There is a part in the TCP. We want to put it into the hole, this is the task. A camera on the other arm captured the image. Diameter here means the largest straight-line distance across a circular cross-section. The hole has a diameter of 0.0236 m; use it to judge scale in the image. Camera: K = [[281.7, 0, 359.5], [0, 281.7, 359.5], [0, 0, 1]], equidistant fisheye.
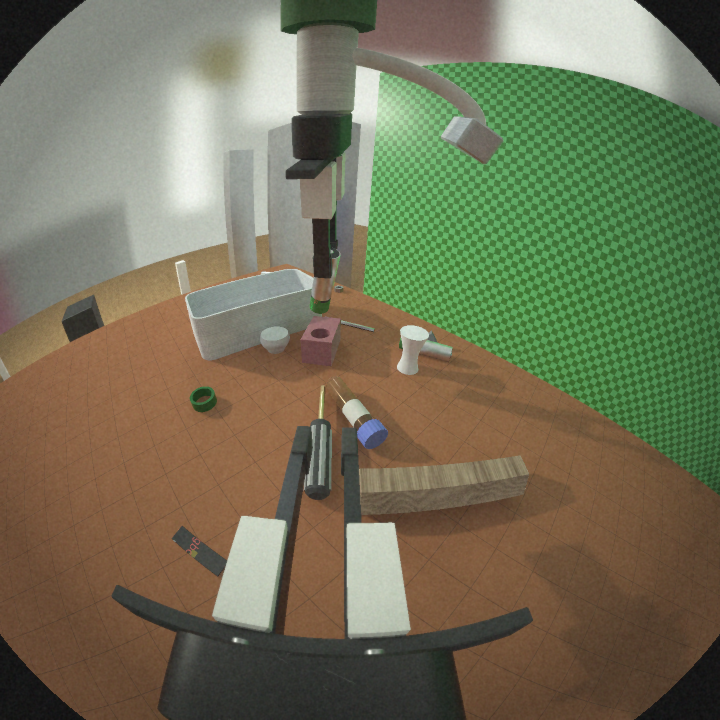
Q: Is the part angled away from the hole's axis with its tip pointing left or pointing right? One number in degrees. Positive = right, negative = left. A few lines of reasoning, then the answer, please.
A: Tip at x=319, y=307
30 mm back along its center line: x=323, y=285
If it were straight, that would be at x=319, y=280
The difference has a component of 3.9 px right
At about 0.99 px/mm, that's 3.9 / 0.99 = 3.9 mm
Its top leans asin(3.9 / 30) = 7° that way, so its tip points left
Answer: -7
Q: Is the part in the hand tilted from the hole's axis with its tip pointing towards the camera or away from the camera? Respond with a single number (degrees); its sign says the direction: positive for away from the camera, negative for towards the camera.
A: 18
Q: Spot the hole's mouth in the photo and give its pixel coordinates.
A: x=320, y=333
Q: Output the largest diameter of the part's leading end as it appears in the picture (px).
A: 19 px
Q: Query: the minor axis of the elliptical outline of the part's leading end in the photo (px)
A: 13 px
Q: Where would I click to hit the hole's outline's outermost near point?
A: x=320, y=338
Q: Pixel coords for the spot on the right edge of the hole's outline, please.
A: x=330, y=333
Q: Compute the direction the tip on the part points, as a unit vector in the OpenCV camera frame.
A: [-0.23, 0.58, 0.78]
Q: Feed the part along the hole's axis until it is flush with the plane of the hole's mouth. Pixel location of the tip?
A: x=319, y=341
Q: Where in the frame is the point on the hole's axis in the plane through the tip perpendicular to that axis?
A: x=320, y=300
